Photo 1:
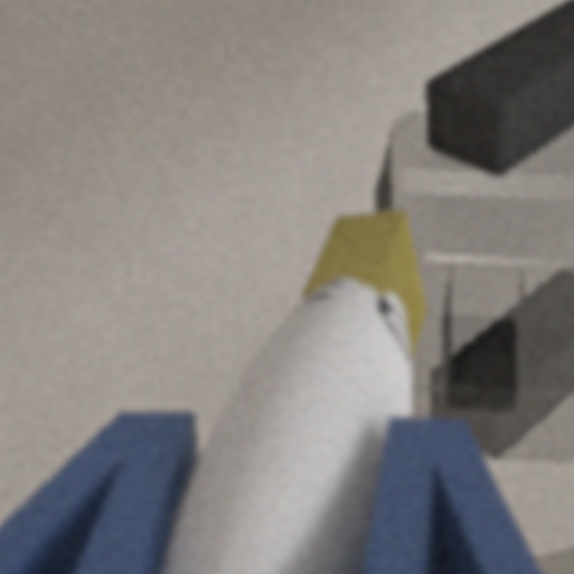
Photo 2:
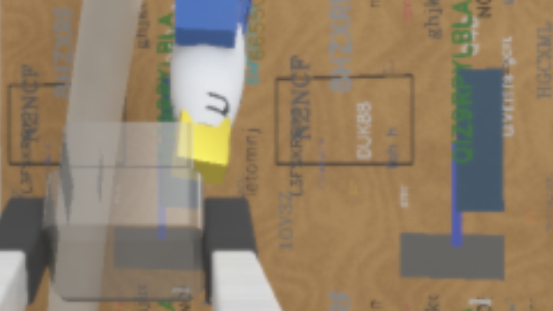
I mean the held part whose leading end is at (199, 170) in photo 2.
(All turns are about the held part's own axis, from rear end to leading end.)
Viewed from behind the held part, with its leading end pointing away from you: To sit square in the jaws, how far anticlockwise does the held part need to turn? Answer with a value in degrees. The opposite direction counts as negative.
-10
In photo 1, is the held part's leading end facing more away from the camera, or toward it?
away
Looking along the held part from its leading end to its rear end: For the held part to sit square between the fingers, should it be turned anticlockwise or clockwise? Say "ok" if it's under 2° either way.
anticlockwise
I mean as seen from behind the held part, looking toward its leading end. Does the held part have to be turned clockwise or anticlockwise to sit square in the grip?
clockwise
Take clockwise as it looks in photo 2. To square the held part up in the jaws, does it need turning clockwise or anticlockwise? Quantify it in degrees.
anticlockwise, 10°
